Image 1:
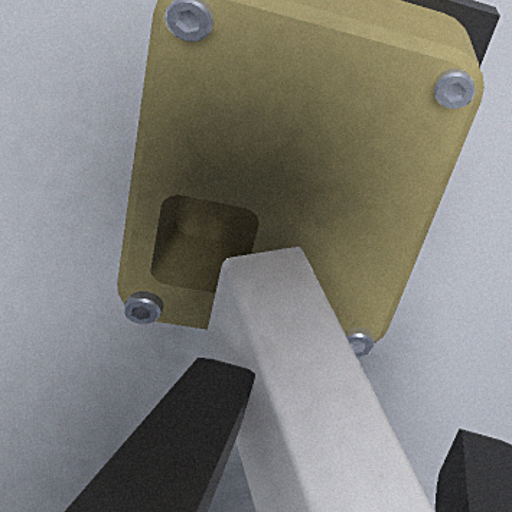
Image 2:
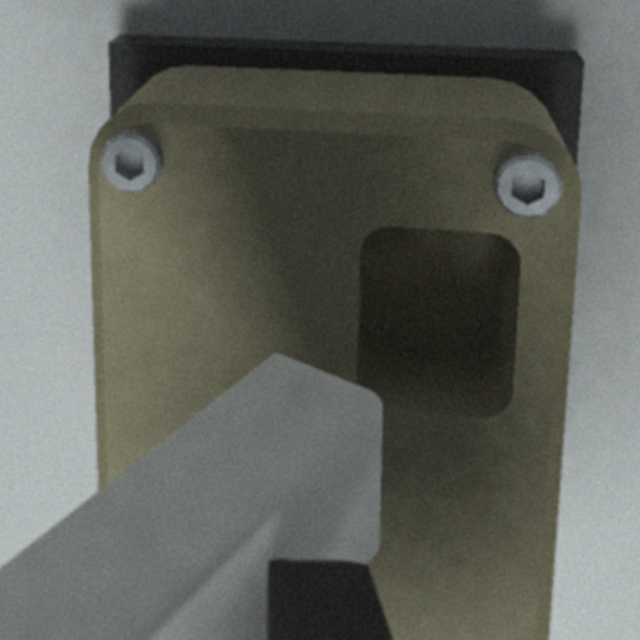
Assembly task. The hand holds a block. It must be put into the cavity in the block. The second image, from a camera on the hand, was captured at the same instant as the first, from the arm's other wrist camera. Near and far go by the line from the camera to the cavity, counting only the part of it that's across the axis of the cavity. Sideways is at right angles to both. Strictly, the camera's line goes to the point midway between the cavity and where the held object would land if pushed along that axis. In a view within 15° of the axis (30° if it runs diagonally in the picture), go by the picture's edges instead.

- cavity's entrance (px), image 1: (204, 247)
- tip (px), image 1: (253, 291)
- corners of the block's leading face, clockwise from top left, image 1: (222, 256), (302, 243), (280, 321), (204, 339)
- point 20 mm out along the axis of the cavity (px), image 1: (160, 350)
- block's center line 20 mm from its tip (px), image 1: (301, 413)
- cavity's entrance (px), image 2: (436, 323)
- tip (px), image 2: (325, 449)
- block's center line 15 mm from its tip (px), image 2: (220, 554)
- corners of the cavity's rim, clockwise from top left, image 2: (360, 224), (522, 235), (511, 420), (355, 405)
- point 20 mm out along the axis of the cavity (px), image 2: (445, 450)
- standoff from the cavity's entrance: 13 mm
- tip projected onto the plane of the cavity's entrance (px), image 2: (335, 369)
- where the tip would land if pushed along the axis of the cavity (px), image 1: (270, 231)
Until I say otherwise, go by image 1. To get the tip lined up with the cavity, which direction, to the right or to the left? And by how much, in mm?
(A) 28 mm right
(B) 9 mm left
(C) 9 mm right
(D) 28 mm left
B
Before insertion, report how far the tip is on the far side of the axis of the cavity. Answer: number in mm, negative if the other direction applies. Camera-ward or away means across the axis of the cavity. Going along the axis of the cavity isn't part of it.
-7
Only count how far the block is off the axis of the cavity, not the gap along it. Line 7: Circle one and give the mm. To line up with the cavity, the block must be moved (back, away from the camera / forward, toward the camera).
Back, away from the camera, 7 mm
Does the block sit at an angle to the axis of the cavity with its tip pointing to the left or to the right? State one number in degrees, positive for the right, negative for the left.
-28
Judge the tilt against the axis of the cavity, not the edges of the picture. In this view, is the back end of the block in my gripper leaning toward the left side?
No
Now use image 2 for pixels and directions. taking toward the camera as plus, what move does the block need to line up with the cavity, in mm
+6 mm
